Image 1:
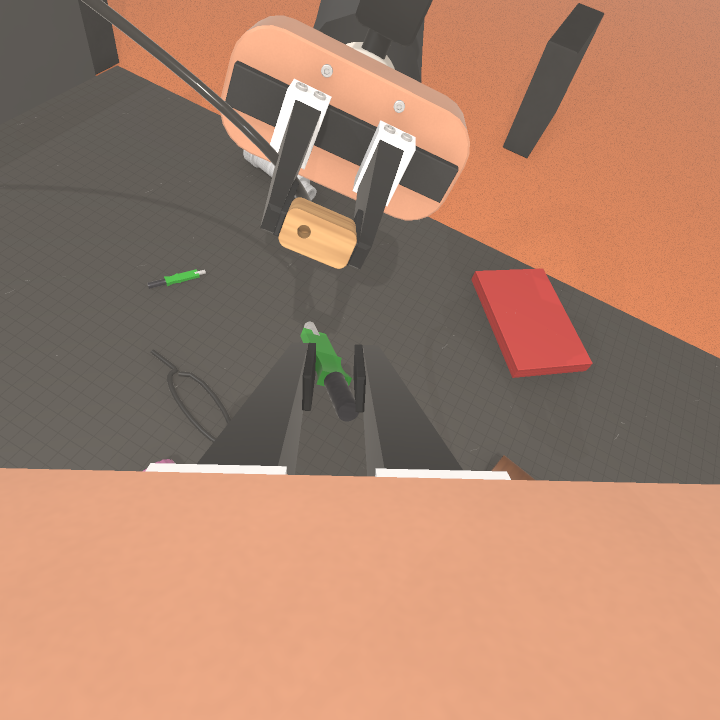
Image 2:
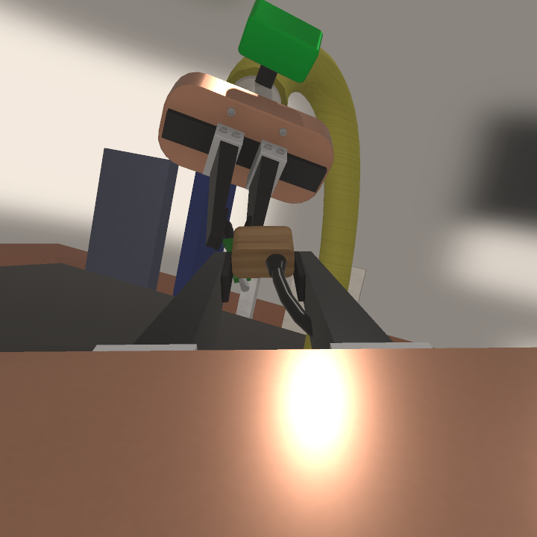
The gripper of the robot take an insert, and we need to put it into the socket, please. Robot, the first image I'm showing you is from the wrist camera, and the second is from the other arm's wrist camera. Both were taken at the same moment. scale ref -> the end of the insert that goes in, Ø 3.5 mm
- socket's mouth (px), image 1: (303, 231)
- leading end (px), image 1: (309, 326)
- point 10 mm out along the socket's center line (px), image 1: (301, 241)
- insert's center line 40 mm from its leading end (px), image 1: (339, 391)
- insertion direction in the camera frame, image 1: [-0.03, -0.47, 0.88]
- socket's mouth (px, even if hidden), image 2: (274, 238)
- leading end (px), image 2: (245, 289)
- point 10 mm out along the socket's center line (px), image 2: (274, 225)
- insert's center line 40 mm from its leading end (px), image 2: (229, 235)
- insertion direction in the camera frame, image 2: [0.01, 0.58, -0.82]
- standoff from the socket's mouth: 2.7 mm
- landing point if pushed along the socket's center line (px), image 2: (245, 293)
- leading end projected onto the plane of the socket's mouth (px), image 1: (309, 323)

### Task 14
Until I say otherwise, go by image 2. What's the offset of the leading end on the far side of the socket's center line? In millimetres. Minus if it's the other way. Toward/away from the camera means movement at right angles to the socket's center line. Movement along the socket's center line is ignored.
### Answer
26.6

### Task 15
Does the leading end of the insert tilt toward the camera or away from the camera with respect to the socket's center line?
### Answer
away

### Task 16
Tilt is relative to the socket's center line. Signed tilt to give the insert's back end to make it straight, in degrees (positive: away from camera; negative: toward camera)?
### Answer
+5°

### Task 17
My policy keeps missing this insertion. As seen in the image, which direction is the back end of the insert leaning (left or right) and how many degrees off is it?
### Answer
Left, 13 degrees

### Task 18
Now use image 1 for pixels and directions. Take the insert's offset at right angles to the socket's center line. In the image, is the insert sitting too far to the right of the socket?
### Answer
Yes
